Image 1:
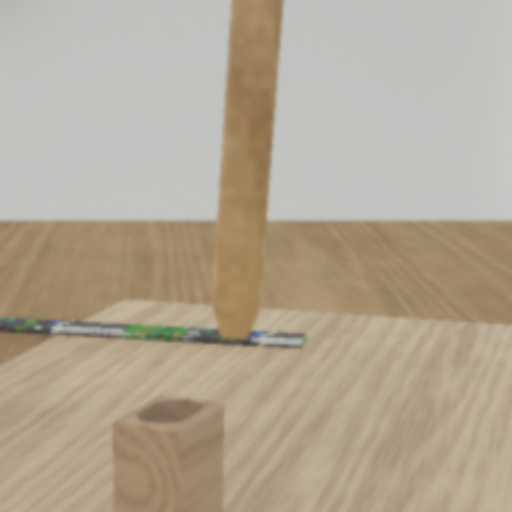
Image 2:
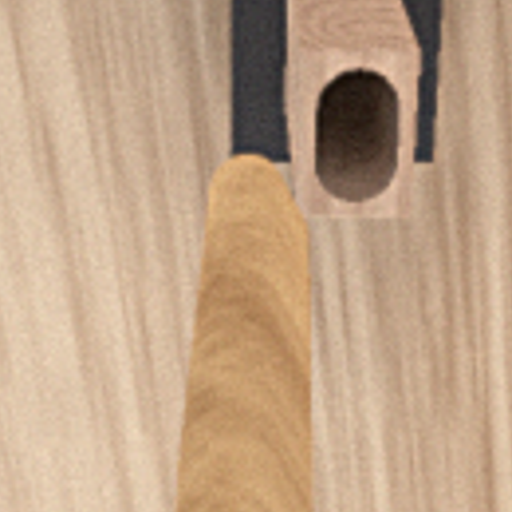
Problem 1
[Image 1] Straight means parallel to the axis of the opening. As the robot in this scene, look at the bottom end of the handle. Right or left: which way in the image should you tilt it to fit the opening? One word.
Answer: right

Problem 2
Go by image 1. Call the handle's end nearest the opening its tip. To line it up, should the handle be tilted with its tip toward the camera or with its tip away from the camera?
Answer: Tilt it 2° with its tip away from the camera.

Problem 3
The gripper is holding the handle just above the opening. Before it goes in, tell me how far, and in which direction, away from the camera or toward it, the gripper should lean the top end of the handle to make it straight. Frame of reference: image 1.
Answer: 2 degrees, toward the camera

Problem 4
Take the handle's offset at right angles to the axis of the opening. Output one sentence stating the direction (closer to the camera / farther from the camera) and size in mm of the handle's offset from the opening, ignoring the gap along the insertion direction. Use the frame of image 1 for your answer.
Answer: The handle is 2.1 mm closer to the camera.

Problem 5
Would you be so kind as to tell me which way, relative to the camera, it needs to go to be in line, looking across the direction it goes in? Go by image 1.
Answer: Away from the camera

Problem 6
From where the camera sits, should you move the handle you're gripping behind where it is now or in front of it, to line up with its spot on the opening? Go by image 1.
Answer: Behind

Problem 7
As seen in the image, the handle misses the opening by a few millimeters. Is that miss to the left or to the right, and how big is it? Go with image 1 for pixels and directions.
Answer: To the right, 9.4 mm

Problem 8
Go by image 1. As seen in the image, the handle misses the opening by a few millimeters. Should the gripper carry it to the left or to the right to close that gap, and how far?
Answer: To the left, 9.4 mm

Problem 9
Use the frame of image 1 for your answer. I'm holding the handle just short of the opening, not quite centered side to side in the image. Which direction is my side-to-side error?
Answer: Rightward.
